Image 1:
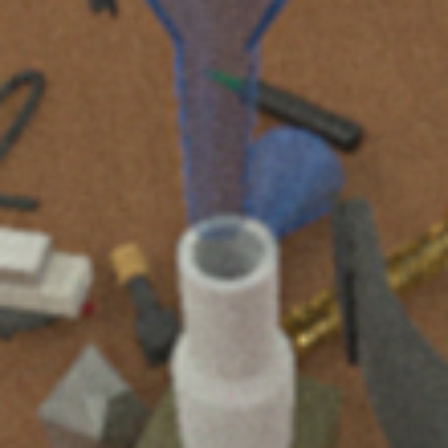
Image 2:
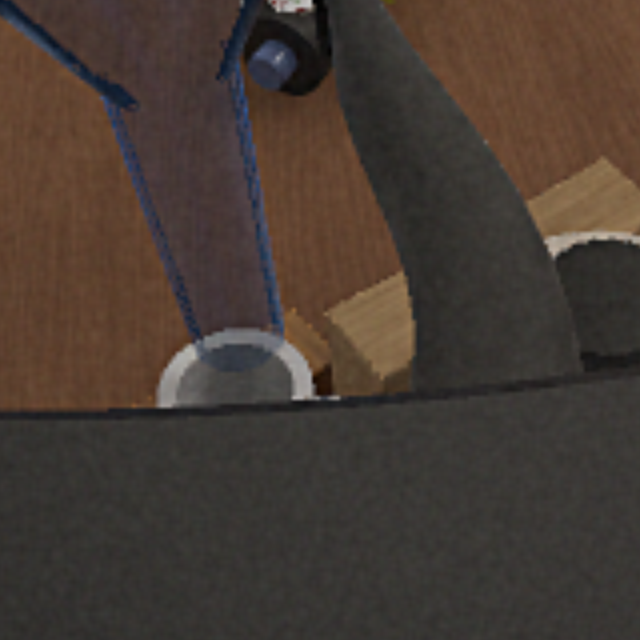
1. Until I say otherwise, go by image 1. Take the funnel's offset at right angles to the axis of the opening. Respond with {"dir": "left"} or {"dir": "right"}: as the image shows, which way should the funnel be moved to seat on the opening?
{"dir": "right"}

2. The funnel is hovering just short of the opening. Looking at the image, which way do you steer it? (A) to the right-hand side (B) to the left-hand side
A

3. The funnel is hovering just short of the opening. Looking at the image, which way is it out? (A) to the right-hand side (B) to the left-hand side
B

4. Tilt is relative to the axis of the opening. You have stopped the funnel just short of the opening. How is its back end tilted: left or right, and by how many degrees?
Right, 2.3°
